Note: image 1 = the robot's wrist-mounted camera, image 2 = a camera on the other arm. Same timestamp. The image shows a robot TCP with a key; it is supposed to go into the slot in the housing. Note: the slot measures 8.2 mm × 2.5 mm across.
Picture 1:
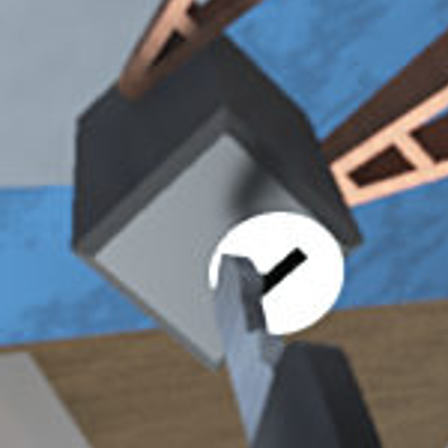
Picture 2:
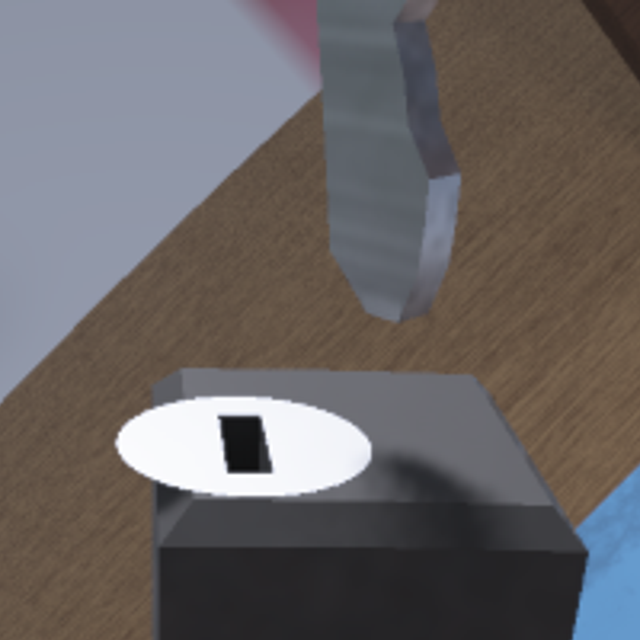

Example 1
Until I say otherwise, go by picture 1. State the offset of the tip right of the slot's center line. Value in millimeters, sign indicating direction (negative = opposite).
-5

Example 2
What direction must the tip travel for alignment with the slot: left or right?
Right

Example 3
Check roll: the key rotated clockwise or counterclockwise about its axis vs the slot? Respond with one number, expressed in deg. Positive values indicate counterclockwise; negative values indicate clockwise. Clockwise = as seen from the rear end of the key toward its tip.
33.9

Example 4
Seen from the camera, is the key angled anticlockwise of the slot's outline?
Yes

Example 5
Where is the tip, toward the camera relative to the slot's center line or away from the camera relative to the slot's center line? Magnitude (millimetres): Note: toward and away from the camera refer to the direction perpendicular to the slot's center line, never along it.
7 mm toward

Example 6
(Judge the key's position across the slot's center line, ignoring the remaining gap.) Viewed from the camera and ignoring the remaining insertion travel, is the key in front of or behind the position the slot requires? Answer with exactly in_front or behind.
in_front

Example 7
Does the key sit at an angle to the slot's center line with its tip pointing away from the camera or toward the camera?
Toward

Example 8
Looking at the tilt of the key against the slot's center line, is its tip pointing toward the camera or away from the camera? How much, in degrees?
4.8° toward
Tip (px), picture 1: (228, 262)
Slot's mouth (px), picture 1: (276, 274)
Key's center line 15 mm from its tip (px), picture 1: (254, 345)
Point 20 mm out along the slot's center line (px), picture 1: (303, 370)
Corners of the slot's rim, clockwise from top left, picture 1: (241, 291), (297, 242), (312, 257), (256, 306)
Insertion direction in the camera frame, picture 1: [-0.07, -0.57, 0.82]
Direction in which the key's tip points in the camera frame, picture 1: [-0.14, -0.62, 0.77]
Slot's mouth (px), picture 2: (244, 443)
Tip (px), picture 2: (397, 313)
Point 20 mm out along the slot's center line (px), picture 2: (255, 79)
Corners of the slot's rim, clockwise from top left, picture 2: (217, 415), (261, 415), (274, 474), (226, 473)
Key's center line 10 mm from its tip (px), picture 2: (392, 130)
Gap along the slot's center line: 8 mm
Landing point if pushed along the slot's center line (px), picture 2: (386, 441)
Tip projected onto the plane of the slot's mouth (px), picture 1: (221, 230)

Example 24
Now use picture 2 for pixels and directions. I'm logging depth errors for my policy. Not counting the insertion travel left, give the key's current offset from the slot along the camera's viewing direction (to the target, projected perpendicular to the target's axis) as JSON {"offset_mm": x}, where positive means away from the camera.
{"offset_mm": 2}

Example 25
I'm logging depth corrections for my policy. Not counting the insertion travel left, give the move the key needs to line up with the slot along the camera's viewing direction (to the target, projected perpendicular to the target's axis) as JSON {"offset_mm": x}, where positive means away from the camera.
{"offset_mm": -2}
